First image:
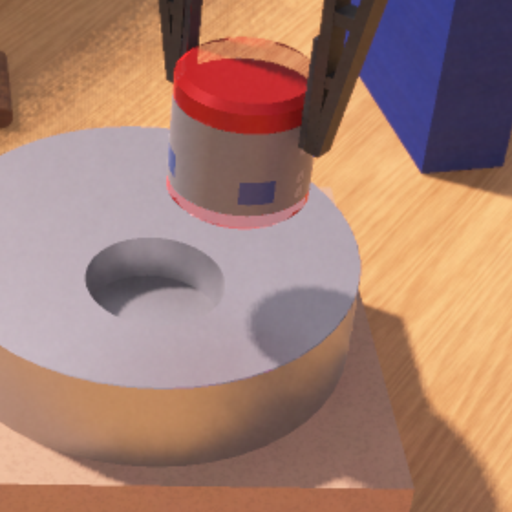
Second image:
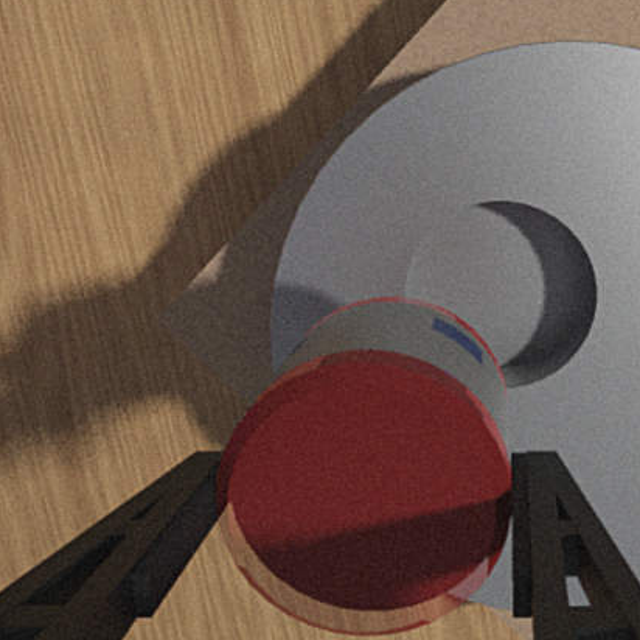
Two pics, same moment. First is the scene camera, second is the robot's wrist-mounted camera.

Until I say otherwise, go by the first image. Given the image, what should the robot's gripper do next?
Move the held container 18.9 mm left and 2.9 mm away from the camera. Then push it straight in.
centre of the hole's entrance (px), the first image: (154, 280)
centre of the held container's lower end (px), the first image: (236, 192)
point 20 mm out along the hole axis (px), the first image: (159, 220)
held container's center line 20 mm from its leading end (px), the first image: (243, 125)
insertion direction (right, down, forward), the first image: [0.00, 0.81, 0.58]
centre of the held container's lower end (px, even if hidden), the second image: (395, 402)
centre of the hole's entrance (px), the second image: (501, 296)
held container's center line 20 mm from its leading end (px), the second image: (379, 454)
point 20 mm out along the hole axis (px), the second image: (500, 323)
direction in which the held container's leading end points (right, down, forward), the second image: [-0.02, -0.20, 0.98]
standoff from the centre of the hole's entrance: 33.5 mm
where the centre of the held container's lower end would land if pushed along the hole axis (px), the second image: (416, 342)
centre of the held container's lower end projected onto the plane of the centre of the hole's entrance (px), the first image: (225, 294)

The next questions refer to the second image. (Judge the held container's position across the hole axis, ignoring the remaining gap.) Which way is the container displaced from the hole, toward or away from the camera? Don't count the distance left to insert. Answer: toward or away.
away

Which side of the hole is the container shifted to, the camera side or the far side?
The far side, 12.6 mm.
